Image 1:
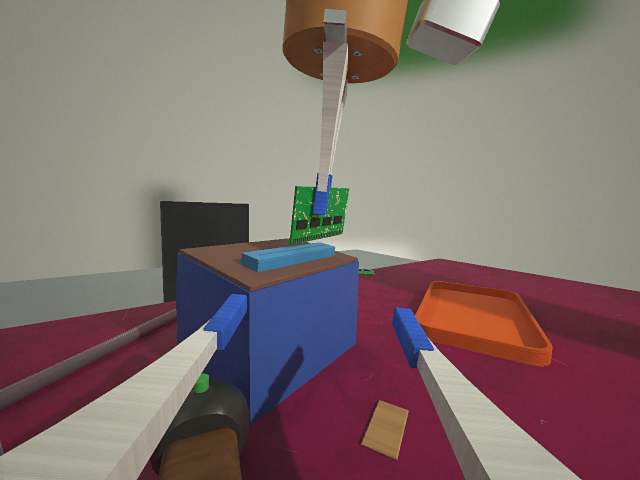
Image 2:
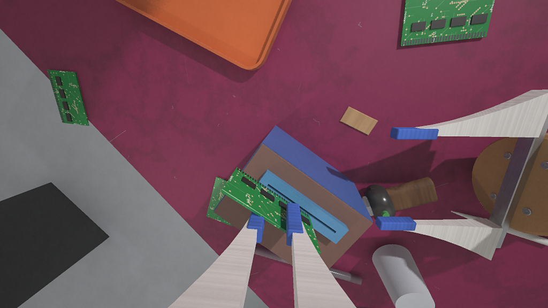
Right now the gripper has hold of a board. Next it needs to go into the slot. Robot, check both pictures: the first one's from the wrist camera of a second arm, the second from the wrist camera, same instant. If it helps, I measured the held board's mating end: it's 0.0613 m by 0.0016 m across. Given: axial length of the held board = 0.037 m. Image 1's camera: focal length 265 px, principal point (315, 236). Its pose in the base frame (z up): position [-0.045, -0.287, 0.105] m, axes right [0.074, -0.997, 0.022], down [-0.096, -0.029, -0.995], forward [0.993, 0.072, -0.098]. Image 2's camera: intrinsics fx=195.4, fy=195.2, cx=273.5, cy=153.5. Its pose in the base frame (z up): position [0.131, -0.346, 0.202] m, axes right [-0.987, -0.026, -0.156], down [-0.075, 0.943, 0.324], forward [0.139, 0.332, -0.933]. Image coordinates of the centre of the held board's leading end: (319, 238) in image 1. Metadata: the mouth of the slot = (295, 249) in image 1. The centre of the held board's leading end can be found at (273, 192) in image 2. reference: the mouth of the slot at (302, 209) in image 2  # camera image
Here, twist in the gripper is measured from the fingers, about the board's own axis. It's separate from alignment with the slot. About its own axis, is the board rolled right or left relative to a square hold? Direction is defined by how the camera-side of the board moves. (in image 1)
left
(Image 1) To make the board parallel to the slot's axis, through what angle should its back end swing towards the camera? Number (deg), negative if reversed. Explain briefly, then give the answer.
If it were straight, the board would be seen about 79° from end-on
It's seen about 75° from end-on
Its back end leans 79 - 75 = 4° closer to the camera, so its leading end points farther from the camera
So: -4
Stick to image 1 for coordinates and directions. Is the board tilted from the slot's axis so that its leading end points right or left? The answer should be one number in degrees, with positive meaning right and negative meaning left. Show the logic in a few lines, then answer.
Leading end at (319, 238)
10 mm back along its center line: (320, 225)
If it were straight, that would be at (321, 225)
The difference has a component of 0.3 px left
At about 1.38 px/mm, that's 0.3 / 1.38 = 0.2 mm
Its back end leans asin(0.2 / 10) = 1° that way, so its leading end points right
So: 1
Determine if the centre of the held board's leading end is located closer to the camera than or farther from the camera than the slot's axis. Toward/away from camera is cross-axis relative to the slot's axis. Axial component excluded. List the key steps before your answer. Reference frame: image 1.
Image 1: leading end at (319, 238), slot at (295, 249)
Image 2: leading end at (273, 192), slot at (302, 209)
Let g be the gap along the axis, d the offset away from image 1's camera, and s the offset to the right in image 1
s ≈ 15.2 mm
In image 1 it looks 9.9 mm out along the axis: 0.97 g + 0.25 d - 0.01 s = 9.9
In image 2 it looks -17.9 mm across the axis (right is positive): -0.99 d + 0.12 s = -17.9
Solving: g = 5.2 mm, d = 19.9 mm
So: farther
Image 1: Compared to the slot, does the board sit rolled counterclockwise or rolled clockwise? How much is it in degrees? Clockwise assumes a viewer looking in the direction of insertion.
0°
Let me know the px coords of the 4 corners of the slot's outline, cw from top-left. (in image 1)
(258, 254), (321, 244), (323, 245), (261, 255)
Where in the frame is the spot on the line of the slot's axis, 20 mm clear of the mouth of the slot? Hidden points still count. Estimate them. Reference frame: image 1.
(299, 219)
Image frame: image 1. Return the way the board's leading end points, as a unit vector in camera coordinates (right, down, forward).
[-0.12, 0.96, 0.24]
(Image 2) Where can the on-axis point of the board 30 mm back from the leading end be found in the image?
(272, 215)
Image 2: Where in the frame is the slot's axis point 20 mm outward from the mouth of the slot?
(304, 224)
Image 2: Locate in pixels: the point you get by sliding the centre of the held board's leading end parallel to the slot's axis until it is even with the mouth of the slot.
(274, 189)
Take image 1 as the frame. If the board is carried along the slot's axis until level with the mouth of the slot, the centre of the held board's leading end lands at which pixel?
(318, 245)
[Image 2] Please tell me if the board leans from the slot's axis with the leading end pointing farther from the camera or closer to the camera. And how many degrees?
closer, 1°
